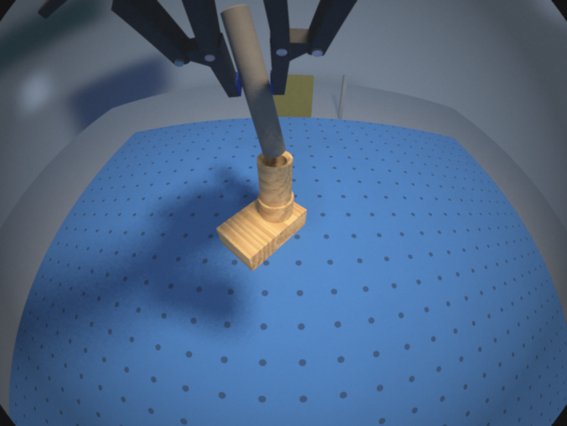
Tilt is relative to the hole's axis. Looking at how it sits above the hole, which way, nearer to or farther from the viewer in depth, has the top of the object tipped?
Away from the viewer
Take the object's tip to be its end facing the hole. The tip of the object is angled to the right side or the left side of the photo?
It is angled to the right side.
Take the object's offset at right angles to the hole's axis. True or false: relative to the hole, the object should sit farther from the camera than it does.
True
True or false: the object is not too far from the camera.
True
